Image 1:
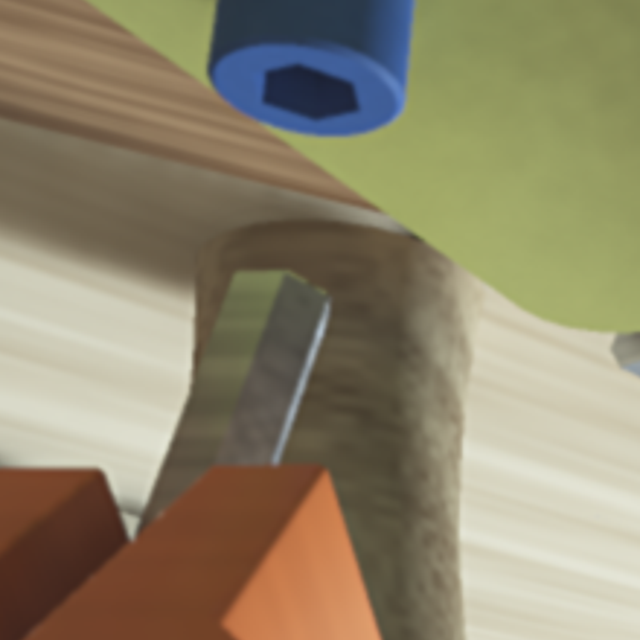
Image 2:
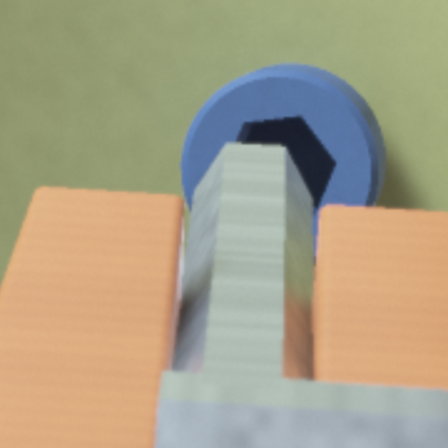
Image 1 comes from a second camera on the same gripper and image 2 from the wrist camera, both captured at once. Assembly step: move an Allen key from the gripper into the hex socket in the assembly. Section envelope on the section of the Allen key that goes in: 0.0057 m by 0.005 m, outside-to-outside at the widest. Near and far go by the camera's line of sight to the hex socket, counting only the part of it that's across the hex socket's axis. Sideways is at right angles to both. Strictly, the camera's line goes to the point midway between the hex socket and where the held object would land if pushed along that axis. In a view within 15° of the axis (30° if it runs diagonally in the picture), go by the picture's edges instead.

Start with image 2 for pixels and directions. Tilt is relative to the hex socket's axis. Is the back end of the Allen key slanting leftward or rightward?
It slants rightward.
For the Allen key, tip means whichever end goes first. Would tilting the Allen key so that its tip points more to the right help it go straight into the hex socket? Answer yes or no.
yes
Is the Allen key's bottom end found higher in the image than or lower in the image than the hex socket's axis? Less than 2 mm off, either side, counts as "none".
none
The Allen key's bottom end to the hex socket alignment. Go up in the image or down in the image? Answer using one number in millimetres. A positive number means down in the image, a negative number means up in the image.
0.0
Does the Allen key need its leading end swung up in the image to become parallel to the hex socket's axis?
no
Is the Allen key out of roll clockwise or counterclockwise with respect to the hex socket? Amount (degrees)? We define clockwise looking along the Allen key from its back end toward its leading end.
clockwise, 11°
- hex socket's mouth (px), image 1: (307, 92)
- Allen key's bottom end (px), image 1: (283, 292)
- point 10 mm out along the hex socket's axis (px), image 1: (290, 235)
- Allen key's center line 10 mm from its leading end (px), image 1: (230, 436)
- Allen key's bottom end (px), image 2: (253, 192)
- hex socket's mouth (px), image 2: (278, 170)
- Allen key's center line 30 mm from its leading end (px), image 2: (240, 411)
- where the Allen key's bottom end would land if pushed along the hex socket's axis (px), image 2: (279, 169)
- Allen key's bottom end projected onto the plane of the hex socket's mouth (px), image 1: (307, 93)
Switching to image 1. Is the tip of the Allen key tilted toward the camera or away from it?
away
